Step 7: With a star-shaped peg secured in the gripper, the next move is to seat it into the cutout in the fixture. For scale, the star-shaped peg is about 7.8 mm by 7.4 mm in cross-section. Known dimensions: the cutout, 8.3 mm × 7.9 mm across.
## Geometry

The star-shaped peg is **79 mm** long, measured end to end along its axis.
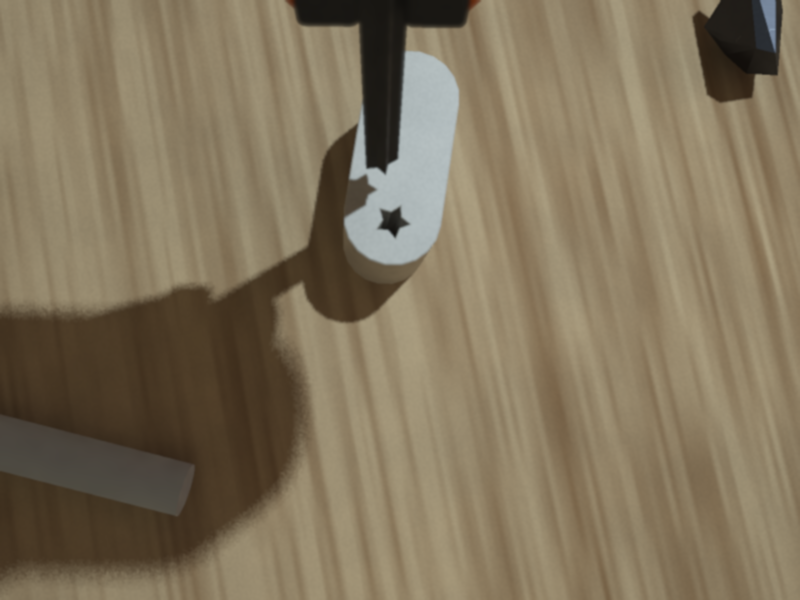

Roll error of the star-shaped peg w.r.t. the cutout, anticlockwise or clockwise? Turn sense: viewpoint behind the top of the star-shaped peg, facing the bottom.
anticlockwise
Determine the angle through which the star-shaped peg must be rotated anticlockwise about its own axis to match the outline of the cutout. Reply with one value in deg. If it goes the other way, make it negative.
-8
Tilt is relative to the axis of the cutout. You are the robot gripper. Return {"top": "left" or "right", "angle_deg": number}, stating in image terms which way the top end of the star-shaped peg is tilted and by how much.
{"top": "left", "angle_deg": 3}
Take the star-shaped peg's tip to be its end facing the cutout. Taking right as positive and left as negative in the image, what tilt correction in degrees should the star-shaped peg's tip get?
-3°
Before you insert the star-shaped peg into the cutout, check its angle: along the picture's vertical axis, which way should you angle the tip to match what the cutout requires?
Up
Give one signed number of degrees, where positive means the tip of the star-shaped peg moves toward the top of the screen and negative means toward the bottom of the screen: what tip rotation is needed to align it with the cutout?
4
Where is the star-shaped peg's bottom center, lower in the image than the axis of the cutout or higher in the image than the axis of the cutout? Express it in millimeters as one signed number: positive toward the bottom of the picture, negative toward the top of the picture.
-12
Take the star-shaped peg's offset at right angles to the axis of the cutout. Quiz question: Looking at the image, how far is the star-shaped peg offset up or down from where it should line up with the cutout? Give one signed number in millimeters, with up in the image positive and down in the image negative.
+12 mm
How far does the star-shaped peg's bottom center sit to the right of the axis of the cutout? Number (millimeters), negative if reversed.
-4
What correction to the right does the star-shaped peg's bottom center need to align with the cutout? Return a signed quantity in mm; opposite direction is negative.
4
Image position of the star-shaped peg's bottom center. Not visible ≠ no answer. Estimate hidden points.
[380, 160]
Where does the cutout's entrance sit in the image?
[392, 221]
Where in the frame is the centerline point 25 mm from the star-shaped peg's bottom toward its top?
[380, 112]
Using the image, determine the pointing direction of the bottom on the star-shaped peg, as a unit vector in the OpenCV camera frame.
[-0.02, 0.20, 0.98]
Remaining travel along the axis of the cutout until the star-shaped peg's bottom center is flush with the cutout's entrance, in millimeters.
Unclear from nearly end-on: roughly 0 to 19 mm. A look from the side would settle it.
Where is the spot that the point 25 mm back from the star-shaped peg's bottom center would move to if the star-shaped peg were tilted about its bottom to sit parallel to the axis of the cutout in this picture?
[386, 121]
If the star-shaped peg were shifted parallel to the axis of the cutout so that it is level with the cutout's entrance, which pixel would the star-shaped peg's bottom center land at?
[378, 174]
